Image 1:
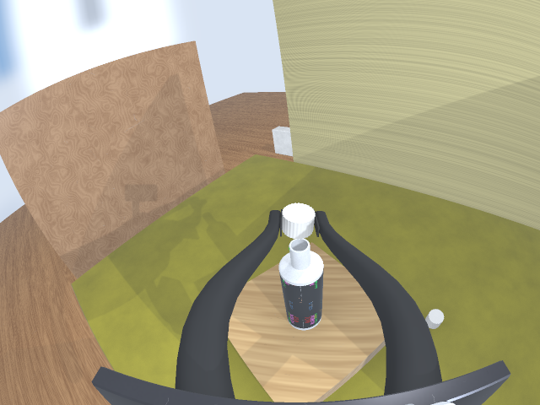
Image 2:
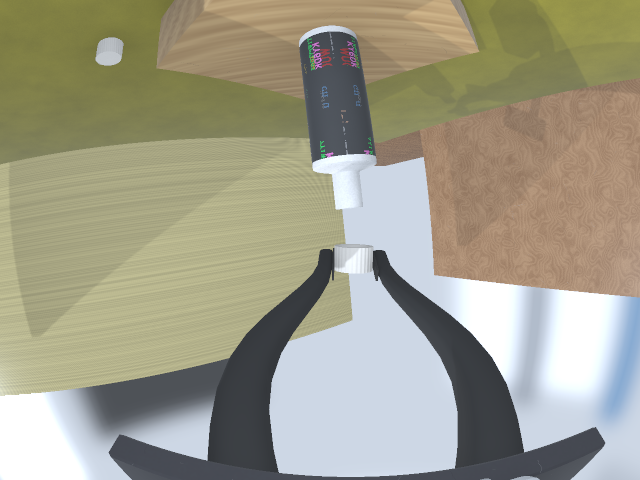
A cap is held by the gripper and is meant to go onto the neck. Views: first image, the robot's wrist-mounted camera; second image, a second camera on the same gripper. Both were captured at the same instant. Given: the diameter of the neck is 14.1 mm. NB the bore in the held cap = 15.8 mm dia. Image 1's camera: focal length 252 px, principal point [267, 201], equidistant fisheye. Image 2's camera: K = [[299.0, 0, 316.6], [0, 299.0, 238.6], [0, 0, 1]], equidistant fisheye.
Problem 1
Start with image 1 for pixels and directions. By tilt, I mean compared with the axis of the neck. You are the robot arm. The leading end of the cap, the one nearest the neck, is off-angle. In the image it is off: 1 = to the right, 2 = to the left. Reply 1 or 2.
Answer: 2

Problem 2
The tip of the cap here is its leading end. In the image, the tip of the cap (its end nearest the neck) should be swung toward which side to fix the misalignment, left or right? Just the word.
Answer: right

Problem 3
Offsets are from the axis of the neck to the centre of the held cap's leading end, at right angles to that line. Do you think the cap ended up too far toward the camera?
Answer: Yes

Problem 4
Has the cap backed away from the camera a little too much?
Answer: No

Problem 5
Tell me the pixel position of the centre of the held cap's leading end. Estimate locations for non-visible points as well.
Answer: [297, 228]

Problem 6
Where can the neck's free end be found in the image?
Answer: [299, 244]

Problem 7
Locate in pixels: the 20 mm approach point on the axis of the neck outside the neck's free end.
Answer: [297, 222]

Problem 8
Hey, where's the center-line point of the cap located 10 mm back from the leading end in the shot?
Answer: [298, 215]

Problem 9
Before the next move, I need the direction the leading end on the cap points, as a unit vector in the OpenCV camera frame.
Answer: [0.02, 0.82, 0.58]

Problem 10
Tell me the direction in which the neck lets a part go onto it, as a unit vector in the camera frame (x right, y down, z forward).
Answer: [0.14, 0.81, 0.56]

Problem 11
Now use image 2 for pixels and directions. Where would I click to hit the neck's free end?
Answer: [349, 208]

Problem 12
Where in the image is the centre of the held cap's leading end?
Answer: [354, 245]

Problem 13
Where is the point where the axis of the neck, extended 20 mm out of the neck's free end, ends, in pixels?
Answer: [353, 247]

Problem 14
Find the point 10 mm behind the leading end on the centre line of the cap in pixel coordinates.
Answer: [353, 265]

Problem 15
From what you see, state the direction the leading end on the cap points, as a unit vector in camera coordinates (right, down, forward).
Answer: [0.02, -1.00, -0.09]

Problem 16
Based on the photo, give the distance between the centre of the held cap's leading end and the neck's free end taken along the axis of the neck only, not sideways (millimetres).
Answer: 18.9 mm

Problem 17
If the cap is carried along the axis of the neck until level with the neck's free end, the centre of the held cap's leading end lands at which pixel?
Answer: [350, 208]

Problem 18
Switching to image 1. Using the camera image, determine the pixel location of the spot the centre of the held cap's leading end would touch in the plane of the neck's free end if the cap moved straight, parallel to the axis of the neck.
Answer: [299, 249]
